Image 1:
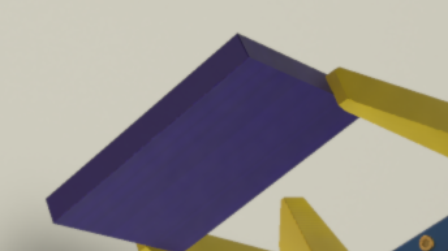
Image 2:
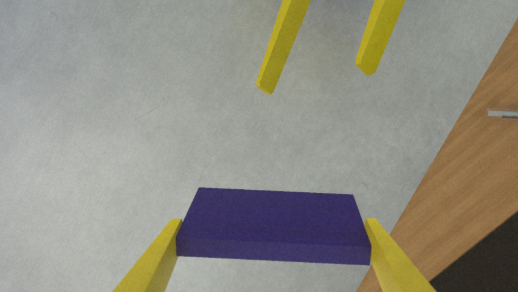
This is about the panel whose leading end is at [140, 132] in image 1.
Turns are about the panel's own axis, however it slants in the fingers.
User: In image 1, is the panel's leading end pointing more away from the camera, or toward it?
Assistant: Toward
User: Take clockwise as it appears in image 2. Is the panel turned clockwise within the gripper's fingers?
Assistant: Yes
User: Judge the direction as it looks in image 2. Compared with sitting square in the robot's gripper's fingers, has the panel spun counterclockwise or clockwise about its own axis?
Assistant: Clockwise
